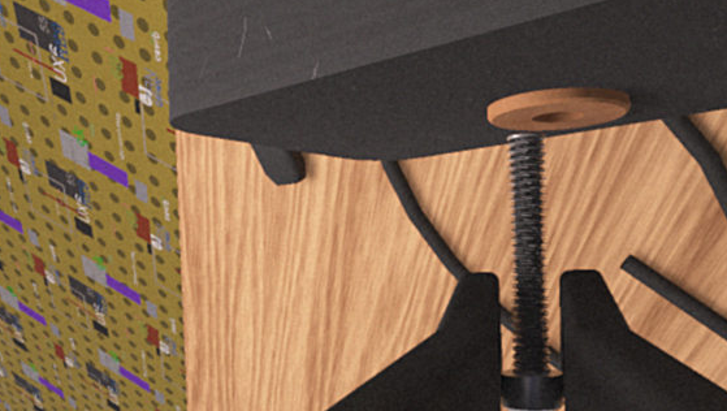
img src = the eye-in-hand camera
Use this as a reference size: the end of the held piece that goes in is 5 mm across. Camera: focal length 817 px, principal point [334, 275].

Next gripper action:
Tilt the held piece's rear end 3° closer to the camera, pivoting on its tip. Shift the held piece 3.9 mm right and 1.2 mm closer to the camera. Then push it straight in.
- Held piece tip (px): [526, 135]
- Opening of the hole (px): [557, 117]
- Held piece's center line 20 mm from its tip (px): [529, 292]
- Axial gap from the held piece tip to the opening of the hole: 1.8 mm
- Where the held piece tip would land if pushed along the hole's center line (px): [525, 121]
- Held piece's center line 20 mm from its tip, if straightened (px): [530, 292]
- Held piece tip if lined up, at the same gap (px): [557, 131]
